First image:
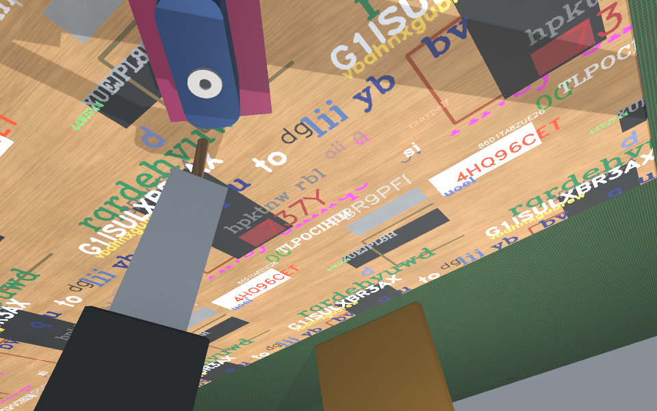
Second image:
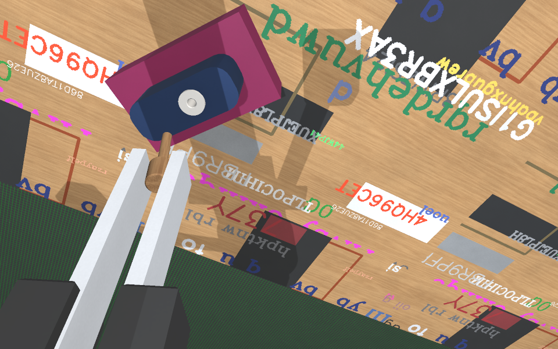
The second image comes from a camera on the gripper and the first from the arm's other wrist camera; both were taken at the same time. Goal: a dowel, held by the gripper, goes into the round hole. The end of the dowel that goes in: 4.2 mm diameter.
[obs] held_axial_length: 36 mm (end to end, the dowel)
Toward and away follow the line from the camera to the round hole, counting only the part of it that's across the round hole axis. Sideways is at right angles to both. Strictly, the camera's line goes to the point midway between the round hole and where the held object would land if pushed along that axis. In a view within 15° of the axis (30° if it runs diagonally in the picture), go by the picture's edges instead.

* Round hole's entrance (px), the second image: (191, 103)
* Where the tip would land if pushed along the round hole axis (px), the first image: (206, 79)
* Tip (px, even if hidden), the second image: (167, 135)
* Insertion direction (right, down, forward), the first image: [-0.15, -0.77, 0.62]
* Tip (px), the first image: (203, 140)
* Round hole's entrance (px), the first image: (204, 84)
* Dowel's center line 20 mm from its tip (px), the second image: (162, 160)
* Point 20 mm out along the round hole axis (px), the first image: (203, 114)
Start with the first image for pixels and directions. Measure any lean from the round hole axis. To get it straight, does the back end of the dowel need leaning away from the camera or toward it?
Toward the camera
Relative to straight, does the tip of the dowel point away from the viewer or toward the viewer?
toward
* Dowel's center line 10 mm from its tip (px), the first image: (199, 162)
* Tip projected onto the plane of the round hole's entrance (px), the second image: (187, 103)
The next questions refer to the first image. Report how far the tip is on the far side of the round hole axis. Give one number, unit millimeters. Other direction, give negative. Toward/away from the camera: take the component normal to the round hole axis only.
-2.4
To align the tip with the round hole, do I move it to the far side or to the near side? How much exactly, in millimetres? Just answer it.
Far side, 2.4 mm
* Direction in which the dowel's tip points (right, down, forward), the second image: [-0.14, -0.60, 0.79]
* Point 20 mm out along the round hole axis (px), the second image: (182, 118)
